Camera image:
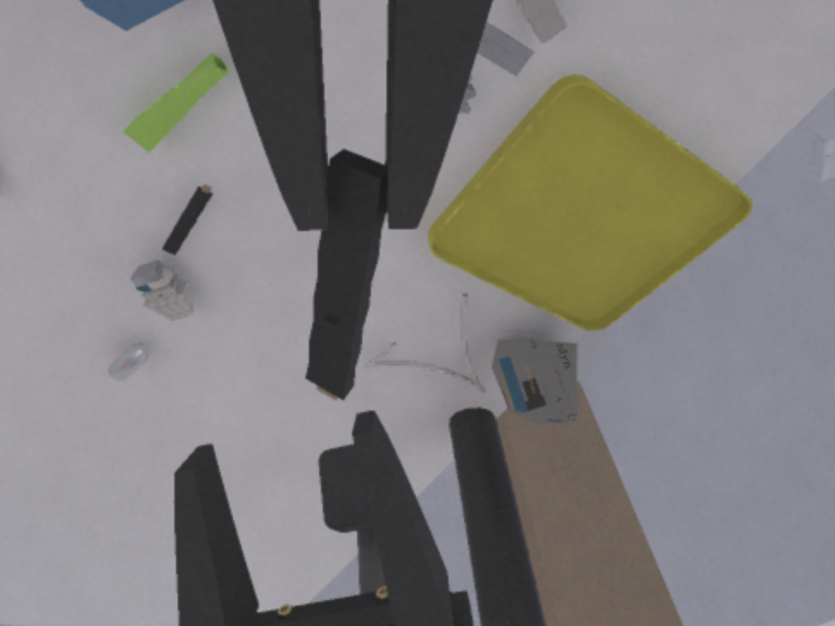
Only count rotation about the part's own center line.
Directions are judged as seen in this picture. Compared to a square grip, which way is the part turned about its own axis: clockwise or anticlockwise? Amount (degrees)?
30° clockwise

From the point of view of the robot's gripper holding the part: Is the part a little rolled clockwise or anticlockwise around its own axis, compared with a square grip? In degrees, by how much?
30° clockwise
